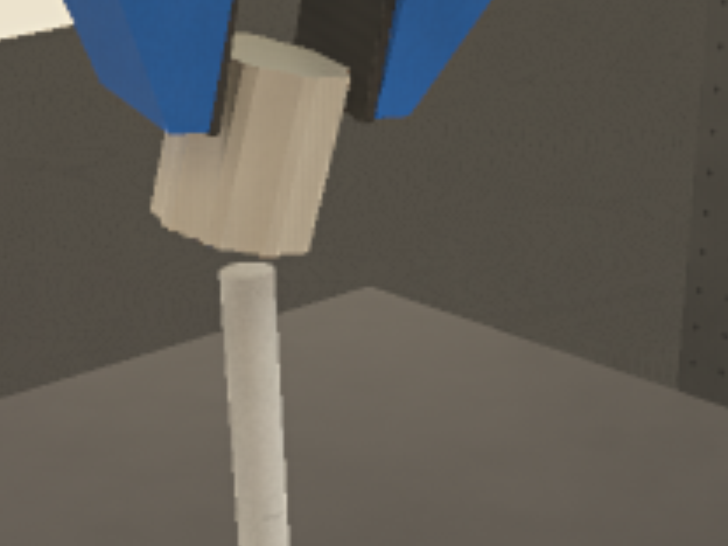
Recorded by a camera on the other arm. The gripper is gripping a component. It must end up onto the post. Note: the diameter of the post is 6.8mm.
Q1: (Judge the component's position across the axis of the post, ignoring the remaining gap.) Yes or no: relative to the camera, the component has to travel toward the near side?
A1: No

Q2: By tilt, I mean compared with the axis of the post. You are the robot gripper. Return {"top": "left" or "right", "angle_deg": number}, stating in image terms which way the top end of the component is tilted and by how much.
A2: {"top": "right", "angle_deg": 16}

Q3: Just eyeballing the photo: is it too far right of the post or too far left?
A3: It's too far left.

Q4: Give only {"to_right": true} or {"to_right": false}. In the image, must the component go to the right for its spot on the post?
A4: {"to_right": true}

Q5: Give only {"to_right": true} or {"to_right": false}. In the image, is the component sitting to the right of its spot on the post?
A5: {"to_right": false}
